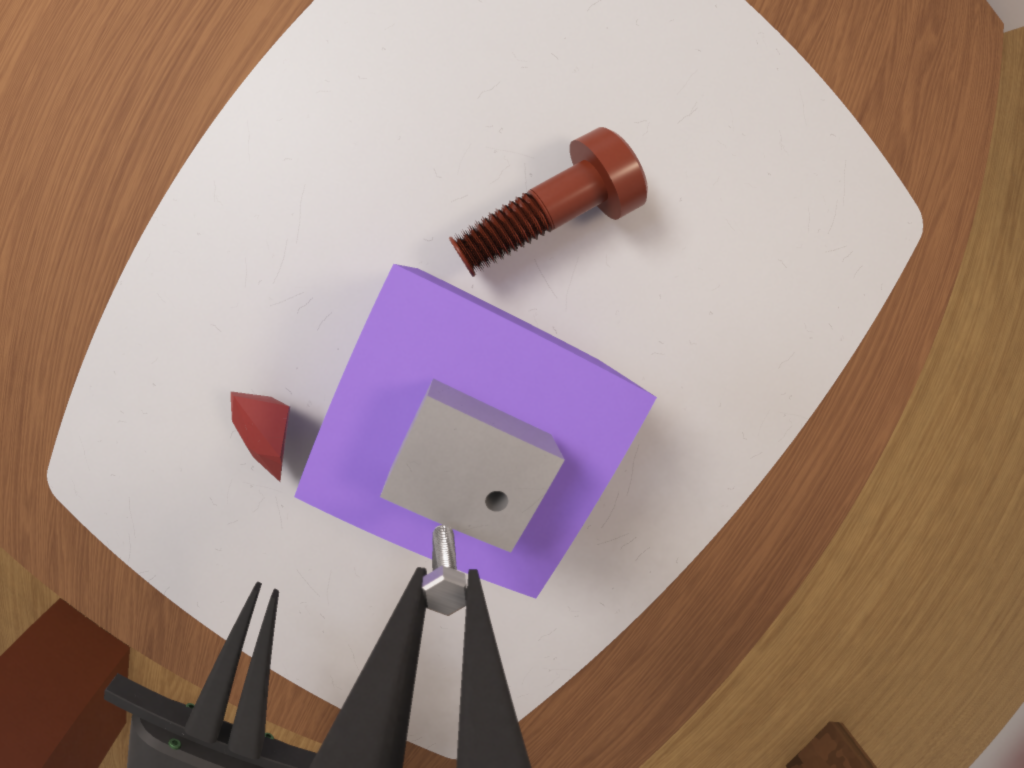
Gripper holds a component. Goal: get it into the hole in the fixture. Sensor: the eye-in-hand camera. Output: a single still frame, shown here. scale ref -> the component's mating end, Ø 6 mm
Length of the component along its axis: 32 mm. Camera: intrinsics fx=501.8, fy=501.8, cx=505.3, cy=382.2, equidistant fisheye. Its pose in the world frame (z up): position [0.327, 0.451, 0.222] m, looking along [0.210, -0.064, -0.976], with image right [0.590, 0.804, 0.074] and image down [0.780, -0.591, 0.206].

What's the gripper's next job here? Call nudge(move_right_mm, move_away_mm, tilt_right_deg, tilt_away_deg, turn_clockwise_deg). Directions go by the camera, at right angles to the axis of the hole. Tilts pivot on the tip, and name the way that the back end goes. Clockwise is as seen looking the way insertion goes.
nudge(14.8, -7.8, -3, 3, 0)
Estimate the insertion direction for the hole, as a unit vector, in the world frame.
[0.00, 0.00, -1.00]
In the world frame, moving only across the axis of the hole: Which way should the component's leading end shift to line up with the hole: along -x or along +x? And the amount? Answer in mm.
+x, 3 mm
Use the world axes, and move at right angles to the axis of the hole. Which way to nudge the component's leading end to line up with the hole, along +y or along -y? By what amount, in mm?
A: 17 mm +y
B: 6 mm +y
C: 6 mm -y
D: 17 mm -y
A
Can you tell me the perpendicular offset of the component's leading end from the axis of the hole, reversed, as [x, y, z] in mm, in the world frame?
[2.6, 16.5, 0.0]
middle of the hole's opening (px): (496, 501)
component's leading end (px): (443, 534)
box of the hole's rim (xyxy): [485, 490, 508, 511]
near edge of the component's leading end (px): (442, 524)
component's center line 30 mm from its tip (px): (445, 592)
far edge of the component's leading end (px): (443, 543)
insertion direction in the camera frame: [-0.07, -0.21, 0.98]
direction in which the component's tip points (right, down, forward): [-0.13, -0.15, 0.98]
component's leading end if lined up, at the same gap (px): (497, 507)
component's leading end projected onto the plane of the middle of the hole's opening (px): (443, 526)
